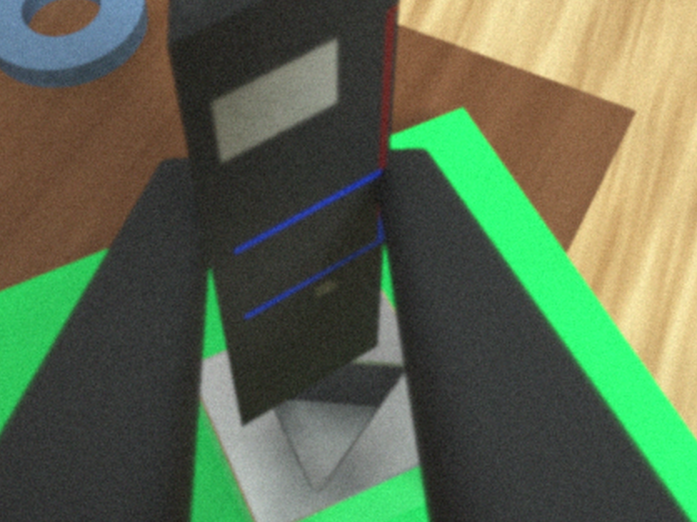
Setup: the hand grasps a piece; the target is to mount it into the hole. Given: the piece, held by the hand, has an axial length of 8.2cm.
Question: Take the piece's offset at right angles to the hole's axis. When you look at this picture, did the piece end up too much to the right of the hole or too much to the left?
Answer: left
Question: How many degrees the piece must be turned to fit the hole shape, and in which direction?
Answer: 22° counterclockwise
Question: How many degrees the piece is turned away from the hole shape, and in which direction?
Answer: 22° clockwise
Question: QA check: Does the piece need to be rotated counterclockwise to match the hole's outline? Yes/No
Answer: Yes
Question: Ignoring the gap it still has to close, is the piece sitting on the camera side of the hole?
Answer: Yes
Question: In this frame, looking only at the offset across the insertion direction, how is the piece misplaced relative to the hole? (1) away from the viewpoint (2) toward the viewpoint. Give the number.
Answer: 2
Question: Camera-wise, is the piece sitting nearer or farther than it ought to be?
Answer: nearer
